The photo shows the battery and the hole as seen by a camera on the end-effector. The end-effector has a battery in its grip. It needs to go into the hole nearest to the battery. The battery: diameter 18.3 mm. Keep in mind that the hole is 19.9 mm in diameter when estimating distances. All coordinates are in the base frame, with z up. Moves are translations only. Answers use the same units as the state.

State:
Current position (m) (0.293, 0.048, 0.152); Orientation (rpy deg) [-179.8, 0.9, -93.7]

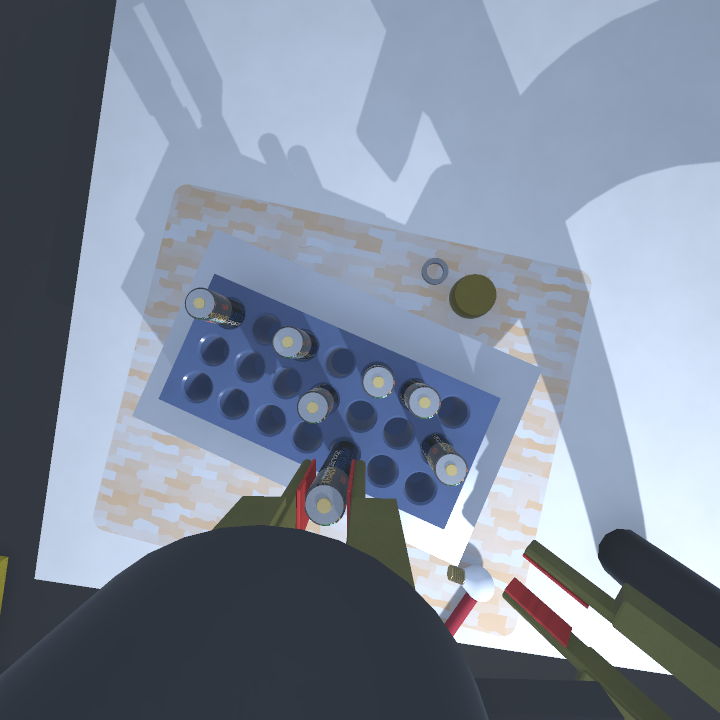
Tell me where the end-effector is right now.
(0.293, 0.048, 0.152)
